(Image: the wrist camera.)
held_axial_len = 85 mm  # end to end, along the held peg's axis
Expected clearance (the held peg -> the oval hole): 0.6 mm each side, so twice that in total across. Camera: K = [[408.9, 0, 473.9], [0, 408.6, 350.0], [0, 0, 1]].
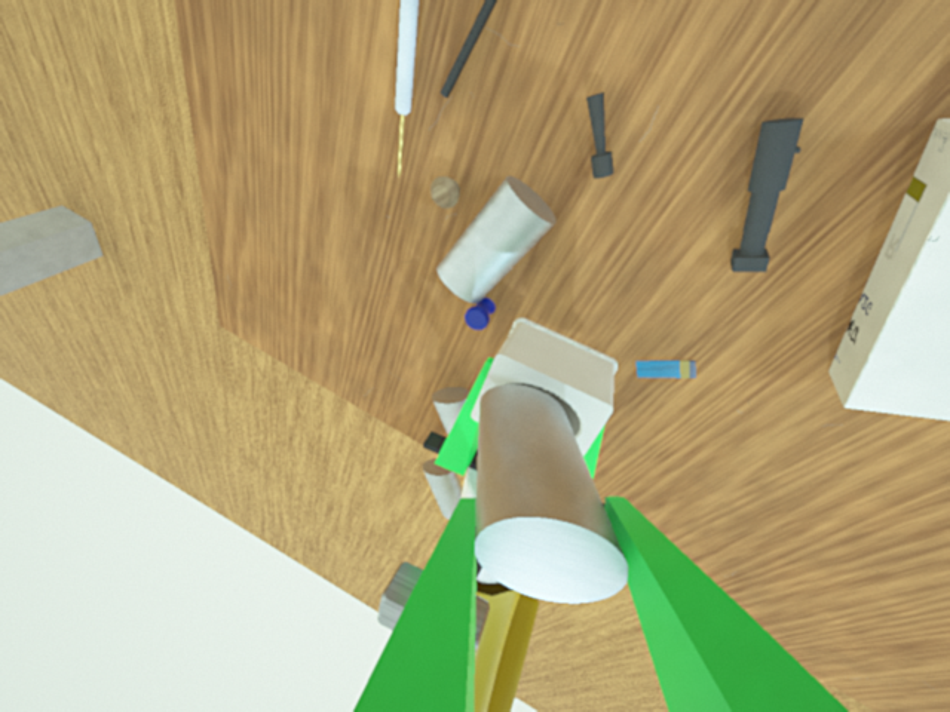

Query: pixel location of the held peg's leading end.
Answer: (523, 411)
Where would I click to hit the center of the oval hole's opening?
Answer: (537, 413)
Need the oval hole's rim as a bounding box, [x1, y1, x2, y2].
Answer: [495, 384, 580, 441]
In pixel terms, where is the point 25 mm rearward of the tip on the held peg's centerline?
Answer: (528, 440)
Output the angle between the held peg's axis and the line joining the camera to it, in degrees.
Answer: 27
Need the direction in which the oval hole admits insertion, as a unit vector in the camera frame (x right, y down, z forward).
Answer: [0.31, -0.41, 0.86]
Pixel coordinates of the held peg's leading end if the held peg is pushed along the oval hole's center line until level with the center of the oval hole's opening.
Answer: (526, 403)
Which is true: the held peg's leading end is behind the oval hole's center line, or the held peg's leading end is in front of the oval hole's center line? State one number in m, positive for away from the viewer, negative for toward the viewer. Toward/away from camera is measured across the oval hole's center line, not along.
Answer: -0.0032
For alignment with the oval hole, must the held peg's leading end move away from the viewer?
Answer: Yes
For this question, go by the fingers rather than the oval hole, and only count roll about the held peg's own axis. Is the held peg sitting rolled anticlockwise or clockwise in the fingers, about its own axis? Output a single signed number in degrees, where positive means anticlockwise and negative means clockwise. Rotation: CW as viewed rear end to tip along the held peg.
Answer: -20
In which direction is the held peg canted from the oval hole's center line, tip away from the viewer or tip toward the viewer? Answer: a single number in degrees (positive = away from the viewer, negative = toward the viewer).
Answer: 12
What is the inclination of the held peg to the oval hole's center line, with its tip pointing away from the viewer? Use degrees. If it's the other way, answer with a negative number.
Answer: 12
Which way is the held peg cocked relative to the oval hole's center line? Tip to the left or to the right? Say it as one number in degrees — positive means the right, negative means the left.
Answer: -14
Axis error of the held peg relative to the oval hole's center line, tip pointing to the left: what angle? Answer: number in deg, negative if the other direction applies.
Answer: 14
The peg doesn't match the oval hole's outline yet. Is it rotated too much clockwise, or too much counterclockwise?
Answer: It's rotated too much counterclockwise.
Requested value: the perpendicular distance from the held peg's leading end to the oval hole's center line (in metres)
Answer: 0.0070
